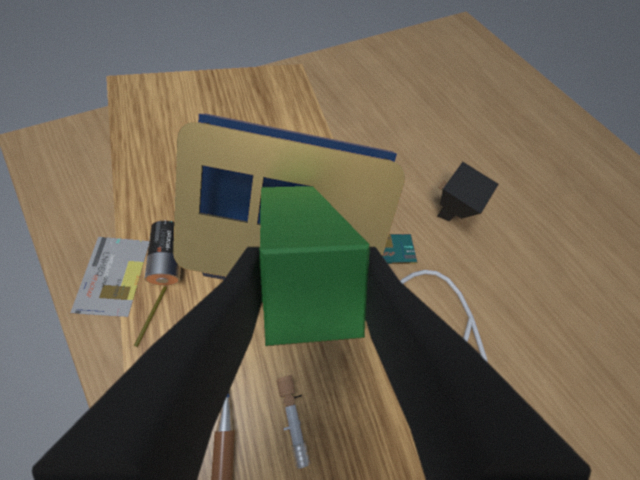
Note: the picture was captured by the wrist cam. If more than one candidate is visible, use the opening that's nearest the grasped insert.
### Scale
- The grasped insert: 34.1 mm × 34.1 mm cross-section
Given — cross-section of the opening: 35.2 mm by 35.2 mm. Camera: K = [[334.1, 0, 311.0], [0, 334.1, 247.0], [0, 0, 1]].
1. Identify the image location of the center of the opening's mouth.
(284, 206)
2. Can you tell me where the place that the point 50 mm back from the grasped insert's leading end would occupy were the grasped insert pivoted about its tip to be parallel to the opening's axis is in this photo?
(281, 238)
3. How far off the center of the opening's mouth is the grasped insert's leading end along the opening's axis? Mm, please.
10 mm
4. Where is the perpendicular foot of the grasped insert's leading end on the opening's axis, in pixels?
(283, 210)
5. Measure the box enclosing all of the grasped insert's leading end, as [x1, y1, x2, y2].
[263, 187, 311, 235]
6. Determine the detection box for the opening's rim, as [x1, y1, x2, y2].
[256, 176, 313, 233]
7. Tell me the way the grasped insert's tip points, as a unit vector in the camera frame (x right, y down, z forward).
[-0.14, -0.32, 0.94]
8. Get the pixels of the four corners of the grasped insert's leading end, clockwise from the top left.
(263, 189), (311, 187), (311, 233), (265, 235)
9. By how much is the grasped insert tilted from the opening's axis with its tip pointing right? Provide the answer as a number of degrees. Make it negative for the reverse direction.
-7
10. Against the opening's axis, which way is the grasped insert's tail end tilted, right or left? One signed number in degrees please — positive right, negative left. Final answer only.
7
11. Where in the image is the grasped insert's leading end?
(288, 212)
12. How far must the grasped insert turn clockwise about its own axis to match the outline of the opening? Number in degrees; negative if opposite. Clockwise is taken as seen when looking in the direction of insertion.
11
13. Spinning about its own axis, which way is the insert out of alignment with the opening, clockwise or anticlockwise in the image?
It's out anticlockwise.
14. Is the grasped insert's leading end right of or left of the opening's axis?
right
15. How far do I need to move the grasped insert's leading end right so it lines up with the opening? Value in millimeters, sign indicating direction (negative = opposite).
-3
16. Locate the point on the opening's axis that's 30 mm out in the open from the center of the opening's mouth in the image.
(280, 219)
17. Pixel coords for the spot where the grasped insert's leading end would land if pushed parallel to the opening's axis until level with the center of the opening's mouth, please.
(289, 207)
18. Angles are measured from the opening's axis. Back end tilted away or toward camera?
toward
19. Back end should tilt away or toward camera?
away
